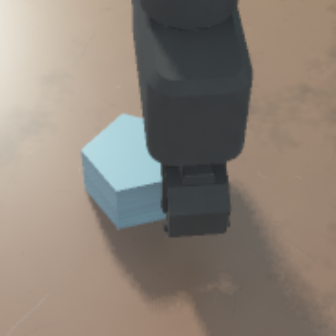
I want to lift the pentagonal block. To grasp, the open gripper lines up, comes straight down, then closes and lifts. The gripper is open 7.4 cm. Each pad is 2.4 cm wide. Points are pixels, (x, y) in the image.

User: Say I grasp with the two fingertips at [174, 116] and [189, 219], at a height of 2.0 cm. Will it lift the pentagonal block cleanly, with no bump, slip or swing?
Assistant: Yes
